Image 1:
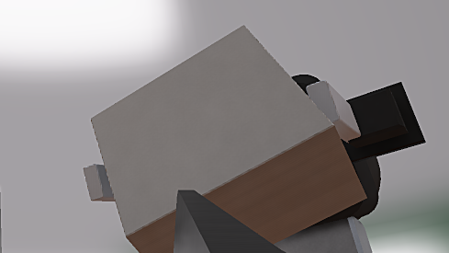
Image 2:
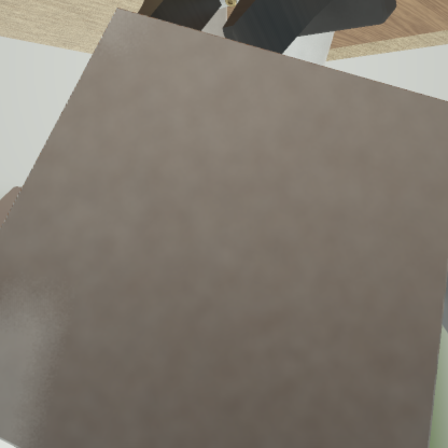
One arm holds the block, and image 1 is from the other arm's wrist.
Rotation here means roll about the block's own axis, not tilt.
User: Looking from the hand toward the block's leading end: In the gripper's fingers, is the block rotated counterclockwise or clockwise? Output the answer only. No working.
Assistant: Clockwise

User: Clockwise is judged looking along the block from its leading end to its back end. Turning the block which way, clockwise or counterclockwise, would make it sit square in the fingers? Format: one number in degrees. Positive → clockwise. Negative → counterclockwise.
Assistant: +18

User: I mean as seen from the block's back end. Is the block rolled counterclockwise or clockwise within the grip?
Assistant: Clockwise
